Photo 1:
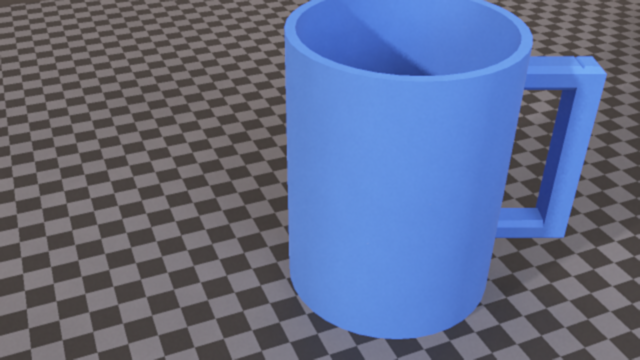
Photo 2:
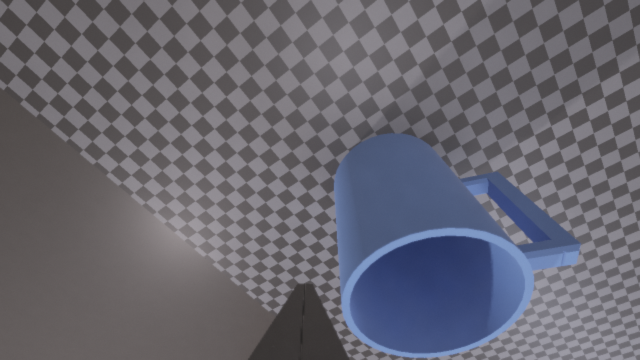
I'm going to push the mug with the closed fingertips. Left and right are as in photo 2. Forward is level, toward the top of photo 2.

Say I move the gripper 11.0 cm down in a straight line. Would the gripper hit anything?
Yes.
